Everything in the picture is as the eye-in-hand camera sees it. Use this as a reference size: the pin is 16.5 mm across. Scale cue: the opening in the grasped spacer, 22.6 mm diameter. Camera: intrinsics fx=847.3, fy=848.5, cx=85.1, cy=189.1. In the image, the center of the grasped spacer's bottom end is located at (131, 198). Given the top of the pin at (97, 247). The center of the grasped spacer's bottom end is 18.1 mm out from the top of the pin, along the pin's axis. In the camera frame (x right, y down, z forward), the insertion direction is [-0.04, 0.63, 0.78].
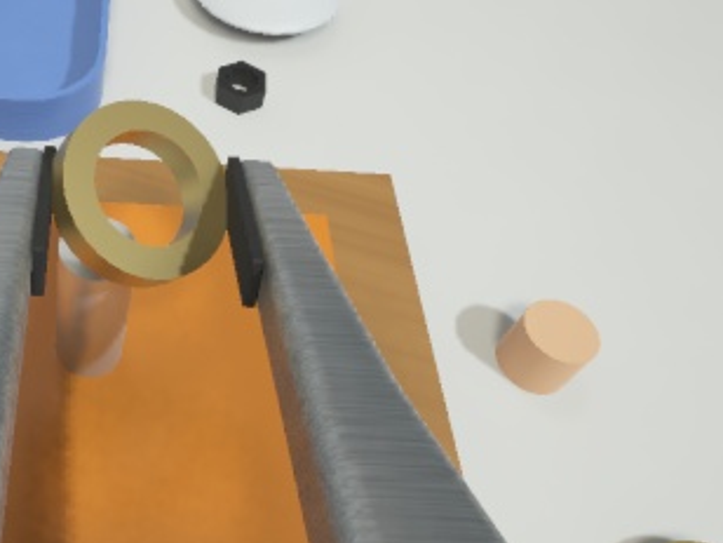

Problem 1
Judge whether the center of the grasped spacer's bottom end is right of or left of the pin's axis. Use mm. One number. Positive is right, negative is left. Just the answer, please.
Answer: 5.6
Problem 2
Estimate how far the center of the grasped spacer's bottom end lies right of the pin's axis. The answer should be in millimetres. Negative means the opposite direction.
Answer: 5.6
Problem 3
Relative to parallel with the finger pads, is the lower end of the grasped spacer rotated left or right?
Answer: Left
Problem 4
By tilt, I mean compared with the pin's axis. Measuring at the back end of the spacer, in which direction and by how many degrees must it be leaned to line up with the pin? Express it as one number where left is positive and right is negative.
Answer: +23°
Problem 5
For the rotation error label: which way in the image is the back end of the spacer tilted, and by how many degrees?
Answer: Right, 23°
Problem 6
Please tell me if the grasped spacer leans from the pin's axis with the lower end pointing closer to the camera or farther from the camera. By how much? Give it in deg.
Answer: 17 deg farther
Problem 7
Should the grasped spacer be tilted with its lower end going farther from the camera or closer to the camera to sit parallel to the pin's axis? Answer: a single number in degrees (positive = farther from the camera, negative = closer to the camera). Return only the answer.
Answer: -17
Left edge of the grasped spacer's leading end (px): (48, 175)
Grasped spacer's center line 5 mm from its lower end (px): (143, 191)
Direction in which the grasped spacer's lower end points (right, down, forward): [-0.40, 0.30, 0.86]
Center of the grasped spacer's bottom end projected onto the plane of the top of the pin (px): (124, 252)
